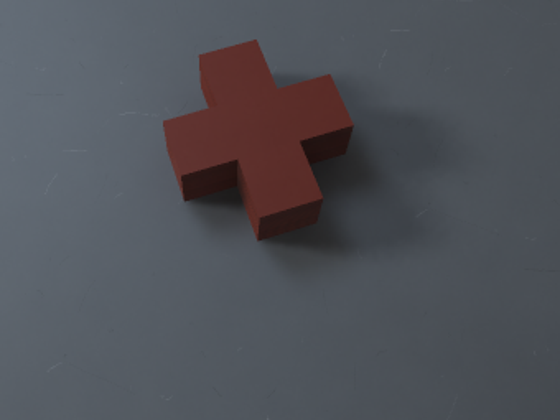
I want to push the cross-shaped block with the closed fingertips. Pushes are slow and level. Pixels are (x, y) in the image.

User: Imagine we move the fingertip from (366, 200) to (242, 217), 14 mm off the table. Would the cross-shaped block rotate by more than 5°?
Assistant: Yes

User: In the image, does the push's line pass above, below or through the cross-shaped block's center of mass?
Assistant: Below it
